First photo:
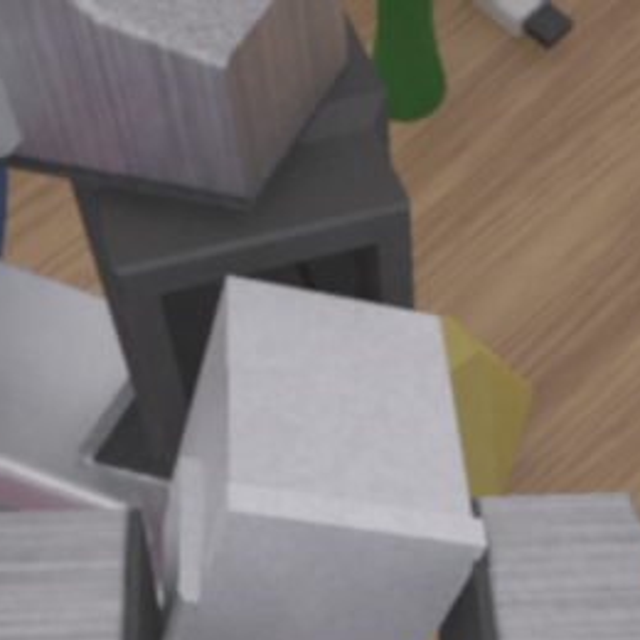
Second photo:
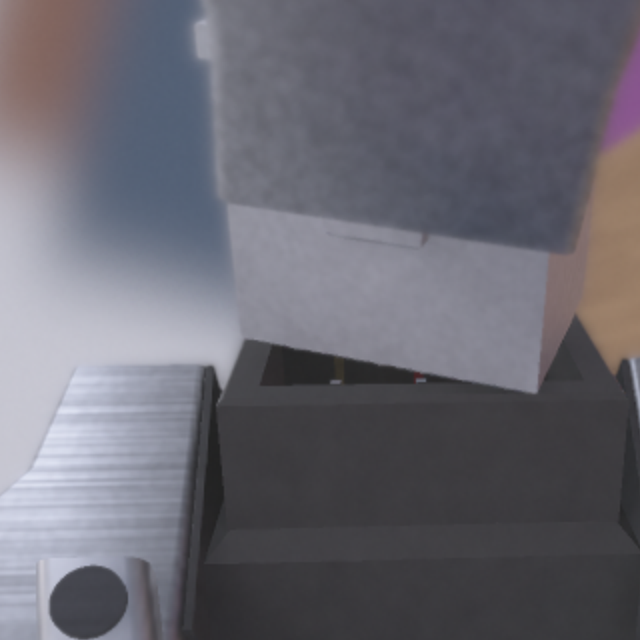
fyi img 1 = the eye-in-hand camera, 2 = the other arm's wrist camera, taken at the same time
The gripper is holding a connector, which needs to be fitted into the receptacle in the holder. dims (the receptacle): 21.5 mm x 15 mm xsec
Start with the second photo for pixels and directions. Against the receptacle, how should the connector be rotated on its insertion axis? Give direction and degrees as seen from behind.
Anticlockwise 21°

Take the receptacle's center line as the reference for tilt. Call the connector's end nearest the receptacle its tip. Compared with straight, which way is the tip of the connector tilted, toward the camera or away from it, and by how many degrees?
Away from the camera, 11°

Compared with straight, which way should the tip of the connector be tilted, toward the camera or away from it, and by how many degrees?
Toward the camera, 11°
